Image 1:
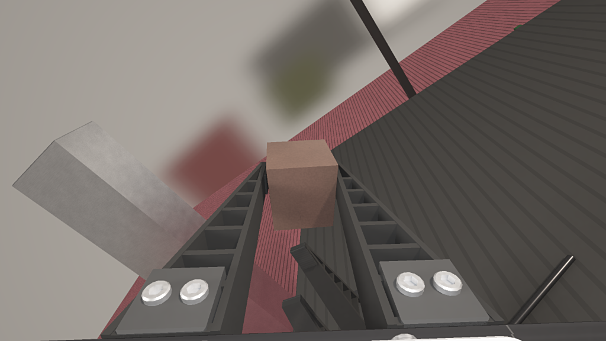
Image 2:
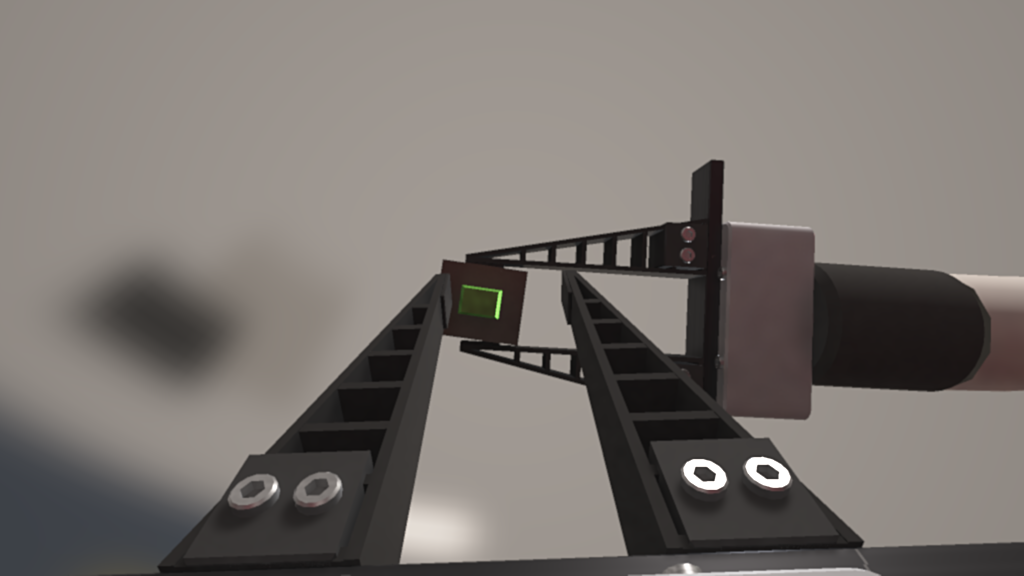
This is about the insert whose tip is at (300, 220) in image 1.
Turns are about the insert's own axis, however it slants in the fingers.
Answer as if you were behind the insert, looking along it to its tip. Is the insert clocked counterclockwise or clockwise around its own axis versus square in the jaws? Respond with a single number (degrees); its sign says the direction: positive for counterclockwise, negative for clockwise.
5

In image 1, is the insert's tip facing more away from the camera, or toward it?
Away
